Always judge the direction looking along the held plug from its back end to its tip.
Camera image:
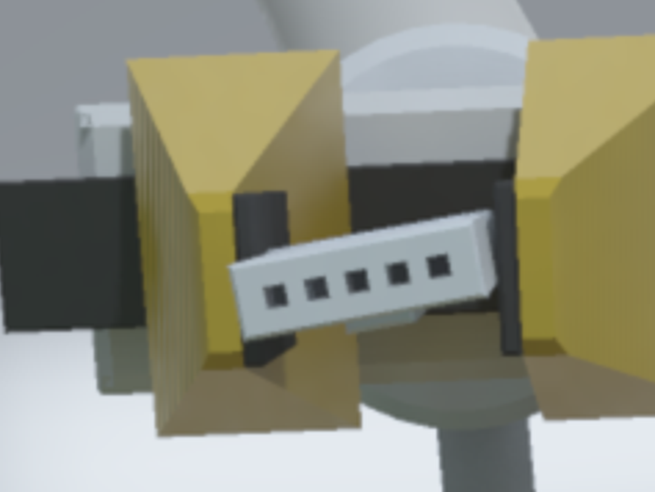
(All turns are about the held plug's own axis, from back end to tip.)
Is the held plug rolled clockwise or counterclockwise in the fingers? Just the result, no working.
Clockwise
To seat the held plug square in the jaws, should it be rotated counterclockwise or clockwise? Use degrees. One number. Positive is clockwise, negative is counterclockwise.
-7.7
